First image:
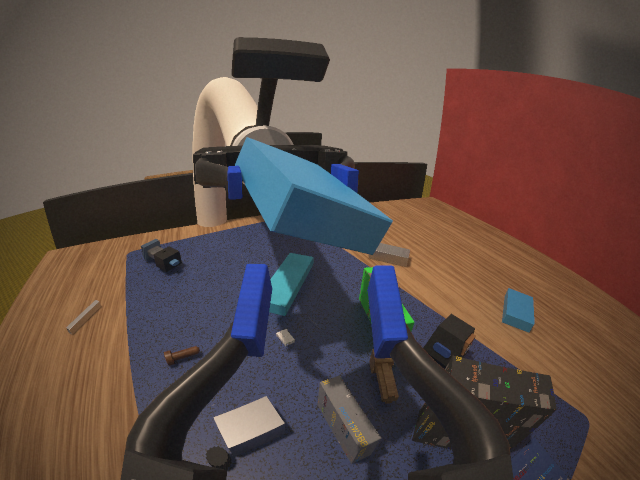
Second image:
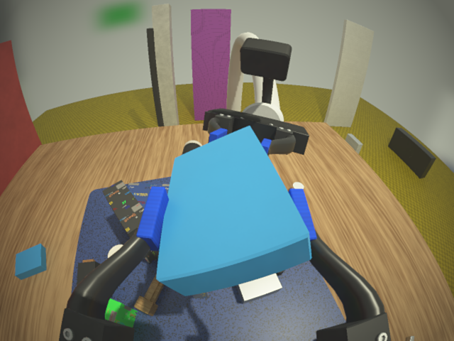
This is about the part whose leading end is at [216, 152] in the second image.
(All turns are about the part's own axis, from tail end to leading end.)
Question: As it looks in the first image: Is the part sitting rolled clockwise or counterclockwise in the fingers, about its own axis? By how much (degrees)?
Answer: Clockwise, 23°
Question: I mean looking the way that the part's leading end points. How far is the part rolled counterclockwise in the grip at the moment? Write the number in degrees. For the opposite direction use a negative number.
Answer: 23
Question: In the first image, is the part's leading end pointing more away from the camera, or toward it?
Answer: Toward
